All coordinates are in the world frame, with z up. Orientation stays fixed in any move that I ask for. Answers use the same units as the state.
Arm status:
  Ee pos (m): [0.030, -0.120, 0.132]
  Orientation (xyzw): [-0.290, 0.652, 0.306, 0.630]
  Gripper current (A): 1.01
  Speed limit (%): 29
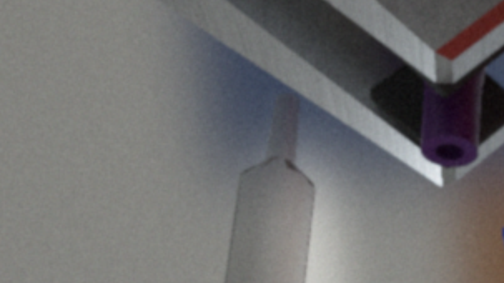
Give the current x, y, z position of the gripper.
[0.030, -0.120, 0.132]

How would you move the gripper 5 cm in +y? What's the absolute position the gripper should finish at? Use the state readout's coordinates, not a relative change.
[0.030, -0.070, 0.132]
